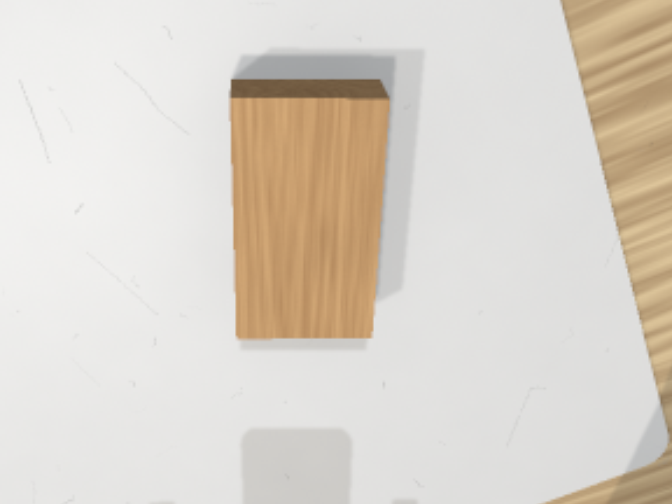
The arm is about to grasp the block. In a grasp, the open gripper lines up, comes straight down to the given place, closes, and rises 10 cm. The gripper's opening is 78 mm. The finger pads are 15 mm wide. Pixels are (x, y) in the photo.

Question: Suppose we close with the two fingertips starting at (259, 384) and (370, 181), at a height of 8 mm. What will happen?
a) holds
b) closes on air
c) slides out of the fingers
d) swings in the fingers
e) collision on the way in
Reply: e
